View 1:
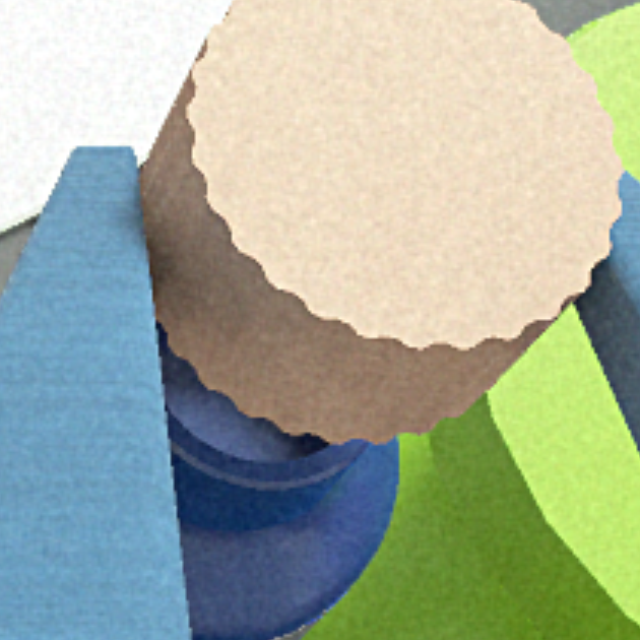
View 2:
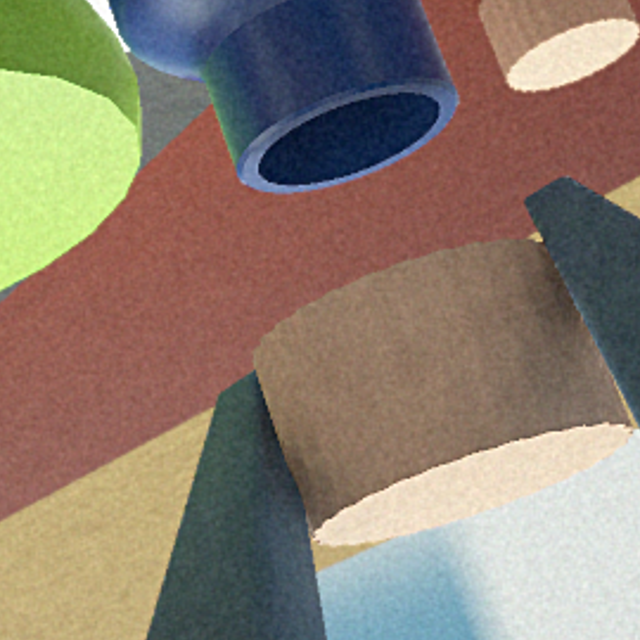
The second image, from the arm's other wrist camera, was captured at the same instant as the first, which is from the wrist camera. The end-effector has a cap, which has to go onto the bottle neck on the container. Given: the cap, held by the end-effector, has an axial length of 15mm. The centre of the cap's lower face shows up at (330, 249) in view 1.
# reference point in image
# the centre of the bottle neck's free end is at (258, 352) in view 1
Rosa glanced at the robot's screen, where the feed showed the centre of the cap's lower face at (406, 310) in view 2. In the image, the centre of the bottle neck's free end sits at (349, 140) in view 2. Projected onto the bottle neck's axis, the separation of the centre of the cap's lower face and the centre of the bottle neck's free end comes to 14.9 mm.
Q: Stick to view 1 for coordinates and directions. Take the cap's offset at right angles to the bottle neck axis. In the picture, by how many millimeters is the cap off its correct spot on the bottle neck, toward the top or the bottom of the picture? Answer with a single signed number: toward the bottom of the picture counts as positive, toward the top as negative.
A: -0.9 mm

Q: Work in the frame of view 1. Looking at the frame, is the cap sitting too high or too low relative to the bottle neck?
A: Too high

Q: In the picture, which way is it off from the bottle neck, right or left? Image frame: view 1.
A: right

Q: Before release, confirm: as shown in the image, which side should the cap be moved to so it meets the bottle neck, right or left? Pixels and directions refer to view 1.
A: Left
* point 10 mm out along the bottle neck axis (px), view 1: (299, 293)
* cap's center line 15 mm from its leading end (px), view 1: (406, 140)
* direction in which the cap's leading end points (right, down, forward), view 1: [-0.16, 0.48, 0.86]
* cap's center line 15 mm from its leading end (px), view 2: (471, 486)
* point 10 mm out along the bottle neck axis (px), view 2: (389, 249)
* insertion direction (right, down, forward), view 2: [-0.28, -0.89, 0.35]
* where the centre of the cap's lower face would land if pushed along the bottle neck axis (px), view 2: (345, 146)
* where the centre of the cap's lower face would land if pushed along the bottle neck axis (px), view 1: (266, 340)
